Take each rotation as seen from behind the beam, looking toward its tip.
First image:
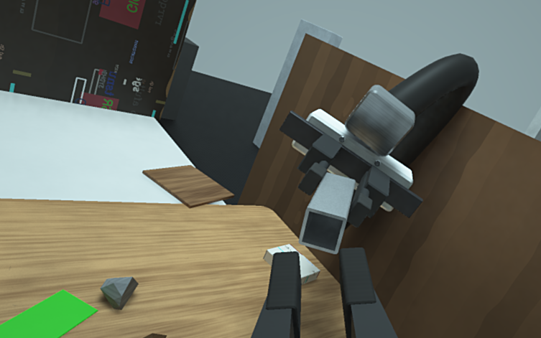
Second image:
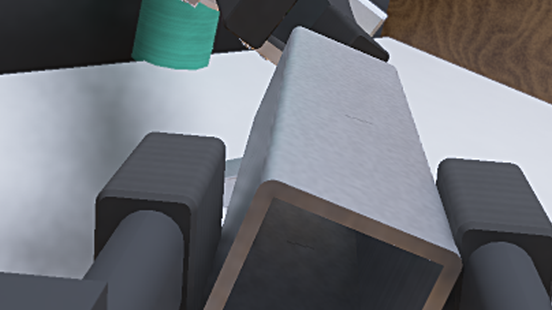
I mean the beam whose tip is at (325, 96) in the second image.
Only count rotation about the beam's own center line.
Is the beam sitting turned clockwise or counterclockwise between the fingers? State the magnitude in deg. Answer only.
19° clockwise
